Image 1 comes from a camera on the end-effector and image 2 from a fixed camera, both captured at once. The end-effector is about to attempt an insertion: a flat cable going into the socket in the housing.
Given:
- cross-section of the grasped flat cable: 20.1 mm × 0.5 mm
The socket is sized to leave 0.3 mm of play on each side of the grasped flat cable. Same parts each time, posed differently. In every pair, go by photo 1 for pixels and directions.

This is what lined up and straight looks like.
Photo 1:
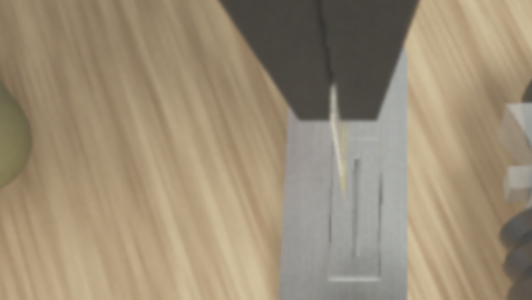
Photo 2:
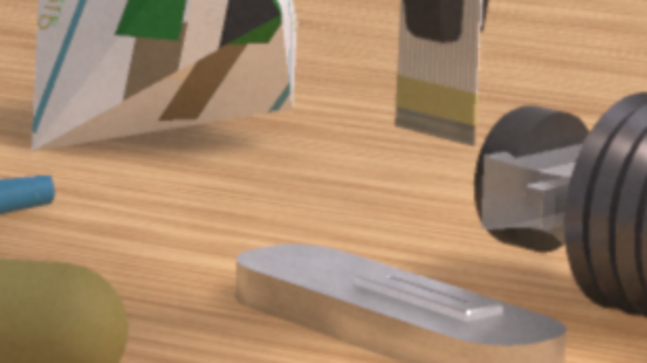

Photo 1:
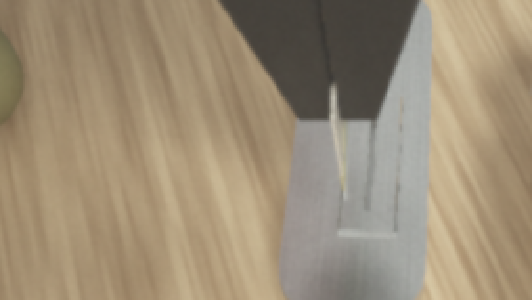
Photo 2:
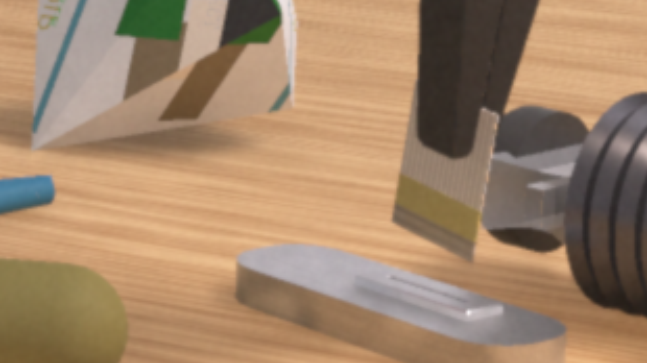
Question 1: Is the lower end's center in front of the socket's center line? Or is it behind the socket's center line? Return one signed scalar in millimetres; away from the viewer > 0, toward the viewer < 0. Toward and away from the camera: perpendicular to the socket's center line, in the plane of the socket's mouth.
-3.5

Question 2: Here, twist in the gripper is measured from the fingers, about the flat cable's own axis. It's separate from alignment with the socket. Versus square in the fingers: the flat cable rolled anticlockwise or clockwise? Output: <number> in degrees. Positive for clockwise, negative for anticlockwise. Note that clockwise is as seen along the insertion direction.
0

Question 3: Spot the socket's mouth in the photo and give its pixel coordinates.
(371, 158)

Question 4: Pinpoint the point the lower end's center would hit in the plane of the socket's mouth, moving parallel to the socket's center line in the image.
(349, 176)

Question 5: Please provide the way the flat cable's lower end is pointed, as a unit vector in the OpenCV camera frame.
[-0.01, 0.33, 0.94]

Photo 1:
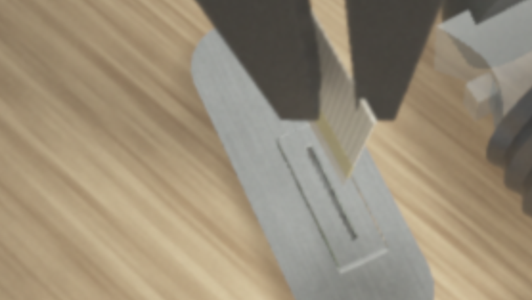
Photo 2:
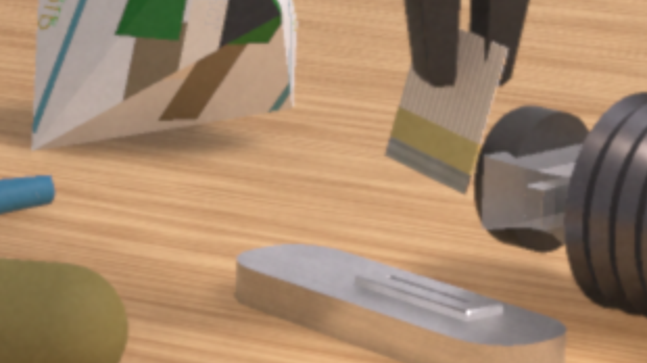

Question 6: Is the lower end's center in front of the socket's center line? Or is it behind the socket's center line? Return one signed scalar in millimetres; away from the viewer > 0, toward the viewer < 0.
+1.9

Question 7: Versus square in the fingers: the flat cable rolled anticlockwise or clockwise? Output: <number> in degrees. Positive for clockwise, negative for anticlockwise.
-30

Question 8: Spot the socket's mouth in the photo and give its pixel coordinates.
(330, 191)

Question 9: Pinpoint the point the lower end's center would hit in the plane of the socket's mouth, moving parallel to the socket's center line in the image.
(326, 182)

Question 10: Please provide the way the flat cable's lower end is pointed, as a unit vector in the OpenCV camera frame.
[-0.21, 0.24, 0.95]

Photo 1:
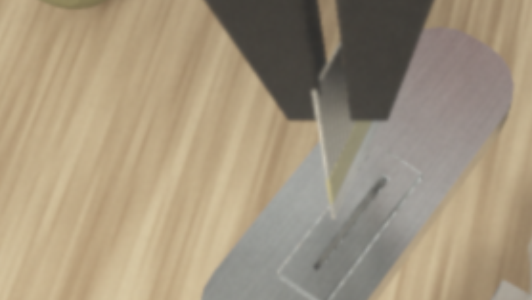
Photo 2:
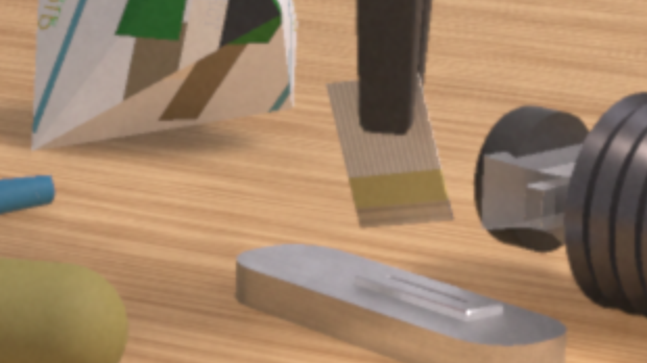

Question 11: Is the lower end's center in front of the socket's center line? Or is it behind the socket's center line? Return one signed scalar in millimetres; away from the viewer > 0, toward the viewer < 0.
+4.5

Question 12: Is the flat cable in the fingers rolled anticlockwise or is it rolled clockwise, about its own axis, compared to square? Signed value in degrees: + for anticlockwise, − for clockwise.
-19

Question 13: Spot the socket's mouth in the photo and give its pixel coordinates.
(350, 221)

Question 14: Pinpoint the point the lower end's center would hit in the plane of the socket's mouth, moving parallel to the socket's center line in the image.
(359, 196)

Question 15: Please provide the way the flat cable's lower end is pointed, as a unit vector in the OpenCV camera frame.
[0.02, 0.57, 0.82]

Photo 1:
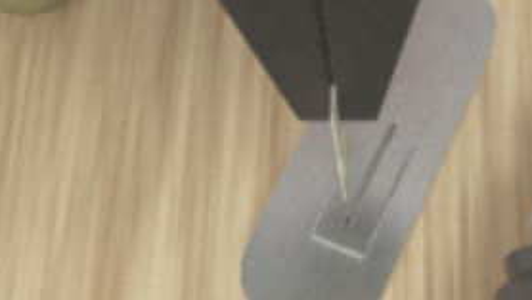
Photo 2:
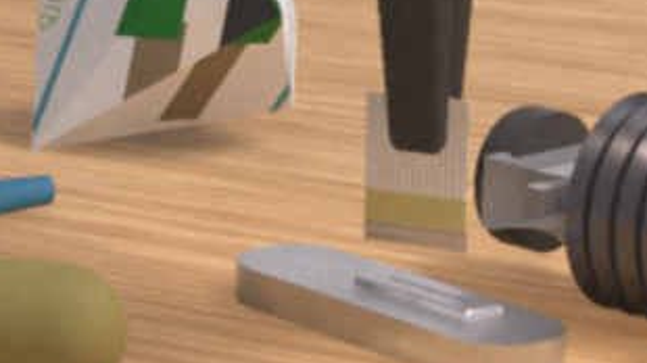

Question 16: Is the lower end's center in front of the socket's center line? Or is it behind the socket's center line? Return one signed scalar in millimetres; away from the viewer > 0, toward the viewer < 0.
+1.7

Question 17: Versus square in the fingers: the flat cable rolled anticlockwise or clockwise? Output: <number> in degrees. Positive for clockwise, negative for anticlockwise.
0

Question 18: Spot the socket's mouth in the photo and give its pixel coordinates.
(371, 171)

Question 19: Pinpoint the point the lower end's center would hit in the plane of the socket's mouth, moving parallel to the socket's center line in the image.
(348, 163)

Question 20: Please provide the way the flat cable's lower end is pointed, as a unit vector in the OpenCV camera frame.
[-0.01, 0.33, 0.94]
